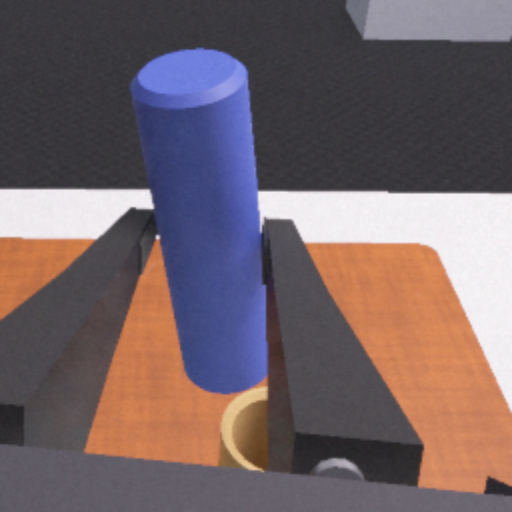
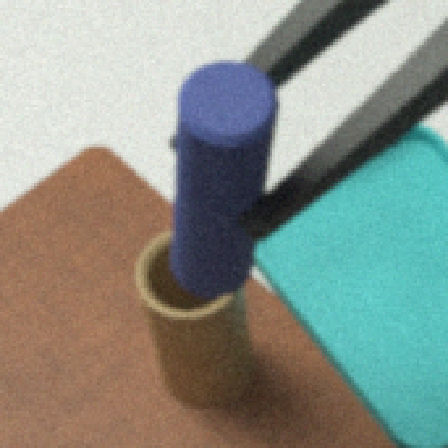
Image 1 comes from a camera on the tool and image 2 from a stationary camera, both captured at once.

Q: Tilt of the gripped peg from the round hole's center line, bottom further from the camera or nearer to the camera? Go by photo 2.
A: Further

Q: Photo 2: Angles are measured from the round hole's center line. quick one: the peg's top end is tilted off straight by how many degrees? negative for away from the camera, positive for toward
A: +7°

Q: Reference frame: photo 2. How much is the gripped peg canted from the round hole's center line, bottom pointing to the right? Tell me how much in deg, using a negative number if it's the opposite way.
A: -6

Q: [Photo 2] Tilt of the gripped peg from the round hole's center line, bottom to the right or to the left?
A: Left

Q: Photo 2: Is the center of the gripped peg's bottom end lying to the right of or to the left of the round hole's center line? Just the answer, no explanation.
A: Right

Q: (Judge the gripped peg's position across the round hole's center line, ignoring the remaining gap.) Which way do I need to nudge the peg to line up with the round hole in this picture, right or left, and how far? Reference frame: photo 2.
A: Left, 7 mm

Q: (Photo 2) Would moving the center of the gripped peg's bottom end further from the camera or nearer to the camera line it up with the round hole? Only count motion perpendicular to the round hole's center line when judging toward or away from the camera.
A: Further

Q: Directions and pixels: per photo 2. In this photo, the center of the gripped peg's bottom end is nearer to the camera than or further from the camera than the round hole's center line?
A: Nearer

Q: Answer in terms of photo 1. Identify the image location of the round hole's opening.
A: (279, 430)

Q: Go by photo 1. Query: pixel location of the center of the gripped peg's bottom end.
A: (228, 364)

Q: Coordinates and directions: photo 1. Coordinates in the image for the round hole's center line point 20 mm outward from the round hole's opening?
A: (286, 382)

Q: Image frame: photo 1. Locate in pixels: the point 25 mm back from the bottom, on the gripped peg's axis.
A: (219, 296)

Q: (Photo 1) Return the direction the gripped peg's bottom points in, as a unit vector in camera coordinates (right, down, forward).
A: [0.14, 0.80, 0.58]

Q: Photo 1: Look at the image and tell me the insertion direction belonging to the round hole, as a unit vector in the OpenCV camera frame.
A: [-0.02, 0.83, 0.56]

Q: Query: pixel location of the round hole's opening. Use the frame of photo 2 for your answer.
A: (189, 270)

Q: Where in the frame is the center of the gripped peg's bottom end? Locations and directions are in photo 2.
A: (212, 263)

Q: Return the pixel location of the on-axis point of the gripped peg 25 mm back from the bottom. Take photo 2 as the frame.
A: (216, 224)

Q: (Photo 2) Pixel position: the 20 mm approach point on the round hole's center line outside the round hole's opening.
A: (182, 236)

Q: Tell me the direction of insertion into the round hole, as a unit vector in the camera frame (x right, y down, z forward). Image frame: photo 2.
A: [0.04, 0.58, 0.81]

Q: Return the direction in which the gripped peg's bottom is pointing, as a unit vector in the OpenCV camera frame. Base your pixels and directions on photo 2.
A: [-0.09, 0.50, 0.86]

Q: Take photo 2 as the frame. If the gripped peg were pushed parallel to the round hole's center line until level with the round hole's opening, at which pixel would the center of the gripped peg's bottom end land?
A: (218, 305)

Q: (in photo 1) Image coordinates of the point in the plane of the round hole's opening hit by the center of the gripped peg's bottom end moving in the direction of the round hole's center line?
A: (223, 424)

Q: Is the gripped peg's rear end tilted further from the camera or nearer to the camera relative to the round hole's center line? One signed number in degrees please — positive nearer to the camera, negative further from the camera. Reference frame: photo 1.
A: 3
